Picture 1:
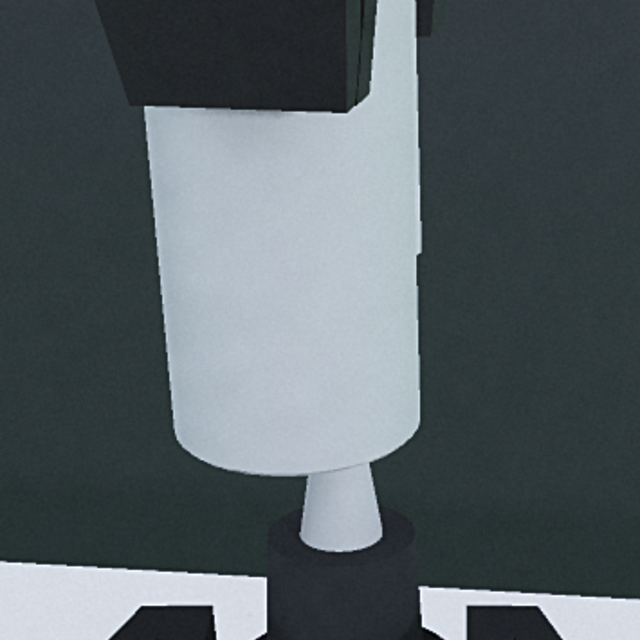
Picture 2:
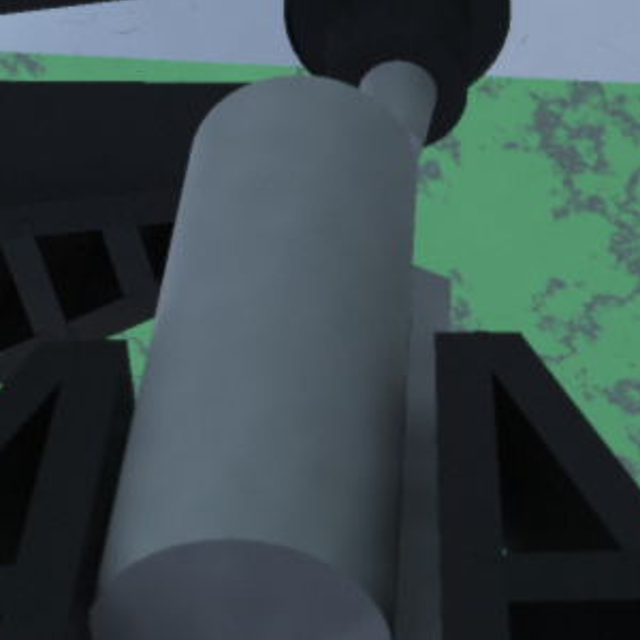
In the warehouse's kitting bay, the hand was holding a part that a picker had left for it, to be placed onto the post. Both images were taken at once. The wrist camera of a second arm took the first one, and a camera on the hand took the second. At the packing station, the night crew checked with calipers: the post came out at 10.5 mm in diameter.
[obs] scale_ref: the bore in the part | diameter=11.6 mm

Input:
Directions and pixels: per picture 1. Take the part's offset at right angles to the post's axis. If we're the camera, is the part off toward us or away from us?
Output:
toward us
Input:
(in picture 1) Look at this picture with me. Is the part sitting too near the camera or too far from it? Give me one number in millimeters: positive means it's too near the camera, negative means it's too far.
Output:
+5 mm
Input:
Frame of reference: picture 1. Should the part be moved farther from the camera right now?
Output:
Yes
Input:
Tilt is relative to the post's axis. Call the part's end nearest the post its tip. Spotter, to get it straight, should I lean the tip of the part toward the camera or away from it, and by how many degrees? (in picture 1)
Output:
Toward the camera, 2°
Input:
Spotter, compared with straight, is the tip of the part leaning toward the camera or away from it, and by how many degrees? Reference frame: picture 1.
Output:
Away from the camera, 2°
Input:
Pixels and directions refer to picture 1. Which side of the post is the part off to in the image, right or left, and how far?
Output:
Left, 2 mm
